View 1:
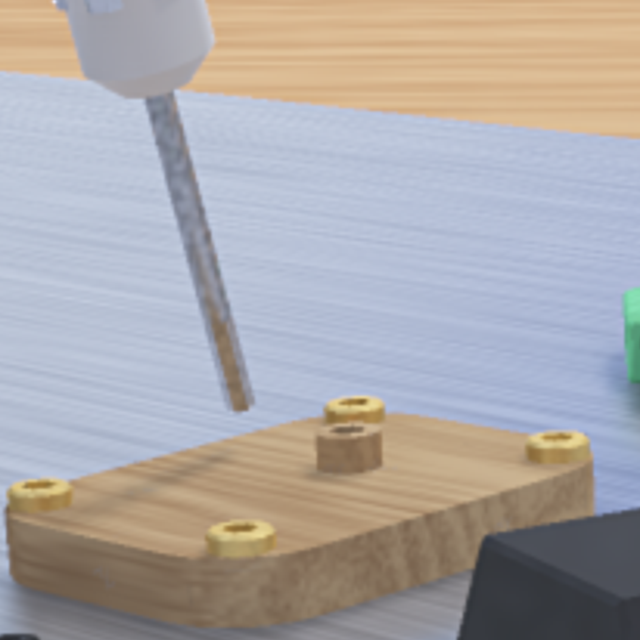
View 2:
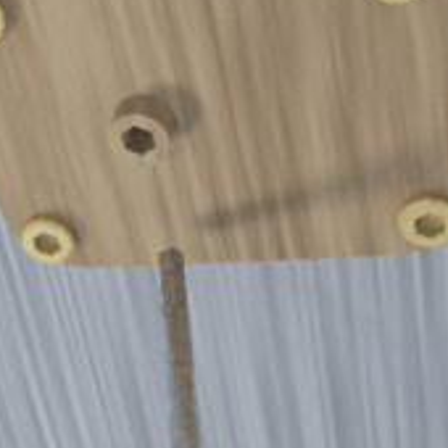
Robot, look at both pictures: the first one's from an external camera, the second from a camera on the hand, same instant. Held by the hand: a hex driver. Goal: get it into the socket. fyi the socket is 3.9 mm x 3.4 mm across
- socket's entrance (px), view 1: (347, 430)
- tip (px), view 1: (241, 407)
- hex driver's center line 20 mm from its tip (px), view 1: (193, 227)
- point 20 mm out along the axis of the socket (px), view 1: (335, 232)
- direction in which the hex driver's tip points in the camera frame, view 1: [0.22, 0.86, 0.47]
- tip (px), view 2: (170, 257)
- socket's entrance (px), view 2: (138, 140)
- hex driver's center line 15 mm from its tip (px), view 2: (177, 348)
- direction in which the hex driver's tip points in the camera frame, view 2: [0.03, -0.61, 0.79]
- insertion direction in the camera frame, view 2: [0.25, -0.63, 0.73]
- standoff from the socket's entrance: 0 mm
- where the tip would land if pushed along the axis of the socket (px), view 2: (171, 254)
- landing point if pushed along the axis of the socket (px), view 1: (241, 412)

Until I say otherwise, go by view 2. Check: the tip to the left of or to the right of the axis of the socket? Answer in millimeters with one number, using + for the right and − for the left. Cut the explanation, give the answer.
7

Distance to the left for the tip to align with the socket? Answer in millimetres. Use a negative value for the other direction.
7

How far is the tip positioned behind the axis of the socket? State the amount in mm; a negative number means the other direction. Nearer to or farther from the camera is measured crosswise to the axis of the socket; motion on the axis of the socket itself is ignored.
14

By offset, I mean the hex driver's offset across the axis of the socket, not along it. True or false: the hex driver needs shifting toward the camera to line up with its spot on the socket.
True

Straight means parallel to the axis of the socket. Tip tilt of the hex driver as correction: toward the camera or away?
As correction, the tip should be tilted 5° toward the camera.

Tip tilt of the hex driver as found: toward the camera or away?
As found, the tip is tilted 5° away from the camera.

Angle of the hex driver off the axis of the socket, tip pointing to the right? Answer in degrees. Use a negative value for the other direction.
-12
